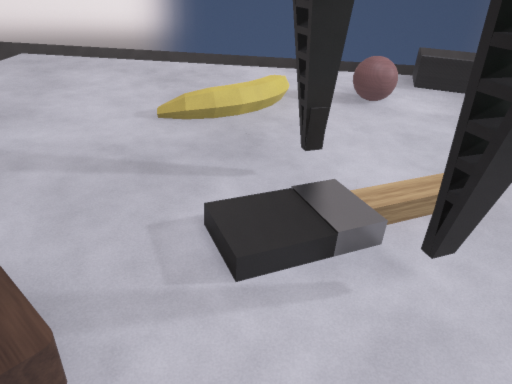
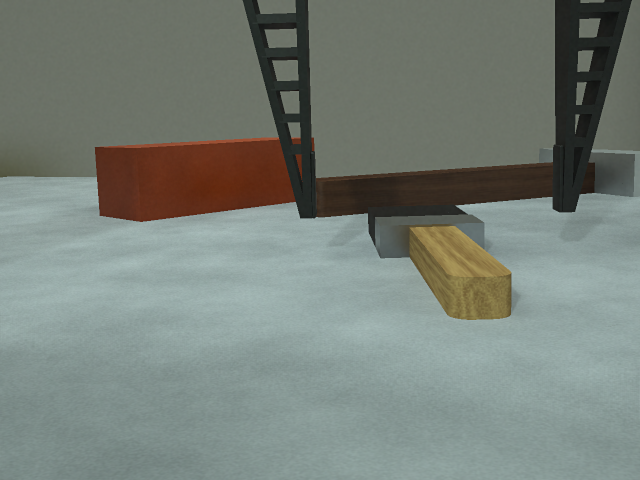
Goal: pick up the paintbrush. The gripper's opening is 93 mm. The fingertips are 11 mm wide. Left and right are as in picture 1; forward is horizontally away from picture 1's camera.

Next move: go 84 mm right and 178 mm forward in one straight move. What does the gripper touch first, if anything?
The ball
